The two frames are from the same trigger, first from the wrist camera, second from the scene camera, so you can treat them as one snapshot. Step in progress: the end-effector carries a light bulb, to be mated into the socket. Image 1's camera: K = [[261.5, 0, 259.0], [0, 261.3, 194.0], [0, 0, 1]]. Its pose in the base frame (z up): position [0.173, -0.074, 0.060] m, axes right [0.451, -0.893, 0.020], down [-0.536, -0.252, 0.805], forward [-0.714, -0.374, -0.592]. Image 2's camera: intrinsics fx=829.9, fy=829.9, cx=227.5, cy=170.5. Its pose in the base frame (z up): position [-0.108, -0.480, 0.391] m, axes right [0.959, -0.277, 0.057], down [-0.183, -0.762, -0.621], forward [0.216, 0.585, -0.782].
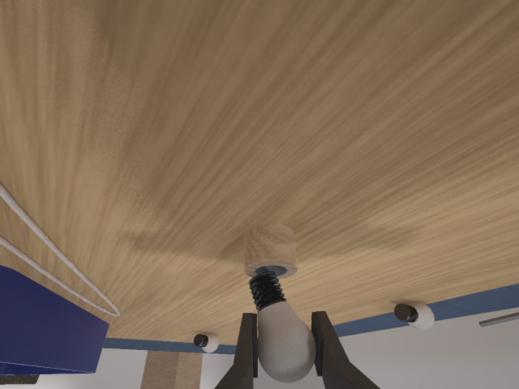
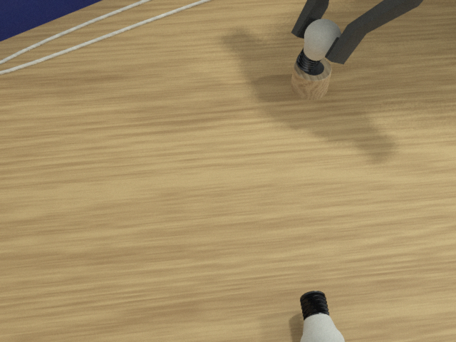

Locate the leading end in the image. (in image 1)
(262, 278)
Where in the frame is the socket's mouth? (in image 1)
(271, 271)
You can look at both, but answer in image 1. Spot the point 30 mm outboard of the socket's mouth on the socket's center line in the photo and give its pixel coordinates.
(274, 347)
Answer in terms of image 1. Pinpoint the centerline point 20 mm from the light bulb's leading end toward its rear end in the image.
(277, 323)
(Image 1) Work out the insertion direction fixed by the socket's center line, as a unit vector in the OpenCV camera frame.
[-0.02, -0.81, 0.59]
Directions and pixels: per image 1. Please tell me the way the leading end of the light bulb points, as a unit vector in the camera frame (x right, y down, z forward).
[-0.32, -0.74, 0.59]
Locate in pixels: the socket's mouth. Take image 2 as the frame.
(312, 67)
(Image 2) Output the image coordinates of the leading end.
(305, 63)
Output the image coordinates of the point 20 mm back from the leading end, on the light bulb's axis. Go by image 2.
(317, 45)
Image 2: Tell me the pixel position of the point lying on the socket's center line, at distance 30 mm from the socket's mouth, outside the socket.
(319, 32)
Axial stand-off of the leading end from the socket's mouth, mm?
2.0 mm
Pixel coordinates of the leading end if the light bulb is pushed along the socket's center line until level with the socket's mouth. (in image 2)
(305, 65)
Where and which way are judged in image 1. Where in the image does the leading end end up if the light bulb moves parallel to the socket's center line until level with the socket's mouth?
(262, 273)
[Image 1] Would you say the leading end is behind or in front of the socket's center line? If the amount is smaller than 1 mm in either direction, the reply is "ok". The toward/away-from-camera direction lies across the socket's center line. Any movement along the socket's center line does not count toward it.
Behind
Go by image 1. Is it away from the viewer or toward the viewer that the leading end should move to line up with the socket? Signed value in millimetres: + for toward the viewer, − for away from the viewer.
2.6
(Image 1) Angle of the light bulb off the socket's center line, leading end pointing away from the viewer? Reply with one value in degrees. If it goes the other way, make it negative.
2
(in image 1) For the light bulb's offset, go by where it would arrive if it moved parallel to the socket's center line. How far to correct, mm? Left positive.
-4.1 mm
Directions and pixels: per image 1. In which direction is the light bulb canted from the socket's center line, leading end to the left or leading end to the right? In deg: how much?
17° left
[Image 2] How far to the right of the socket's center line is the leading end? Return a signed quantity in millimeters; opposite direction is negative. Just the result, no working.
-4.9
